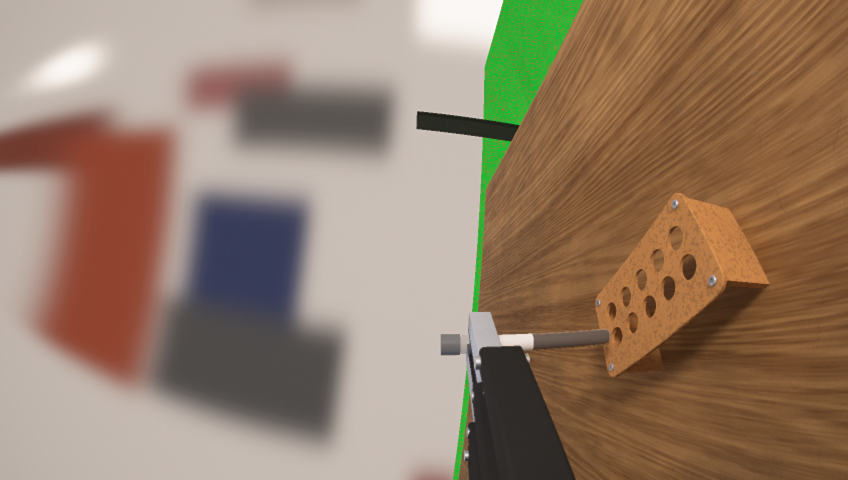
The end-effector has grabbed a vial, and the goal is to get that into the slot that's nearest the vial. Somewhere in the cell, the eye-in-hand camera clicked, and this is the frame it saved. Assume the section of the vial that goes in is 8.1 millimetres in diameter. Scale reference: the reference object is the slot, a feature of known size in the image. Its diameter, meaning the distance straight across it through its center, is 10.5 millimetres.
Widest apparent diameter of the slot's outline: 20 px
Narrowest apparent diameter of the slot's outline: 11 px
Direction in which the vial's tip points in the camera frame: [1.00, 0.00, -0.02]
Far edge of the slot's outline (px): (611, 336)
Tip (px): (608, 336)
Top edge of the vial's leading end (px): (607, 329)
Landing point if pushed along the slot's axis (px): (620, 336)
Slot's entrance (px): (616, 336)
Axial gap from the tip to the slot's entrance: 8.0 mm

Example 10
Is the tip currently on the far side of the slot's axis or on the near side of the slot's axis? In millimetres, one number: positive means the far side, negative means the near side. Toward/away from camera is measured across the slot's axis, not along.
-3.9

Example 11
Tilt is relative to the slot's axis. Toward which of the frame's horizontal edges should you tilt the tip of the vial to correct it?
Toward the bottom edge

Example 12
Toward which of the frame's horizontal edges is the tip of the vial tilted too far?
Toward the top edge
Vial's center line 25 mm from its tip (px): (562, 340)

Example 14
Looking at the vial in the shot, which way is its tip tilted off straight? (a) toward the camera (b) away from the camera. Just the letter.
a

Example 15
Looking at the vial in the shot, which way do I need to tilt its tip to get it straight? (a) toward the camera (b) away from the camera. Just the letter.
b
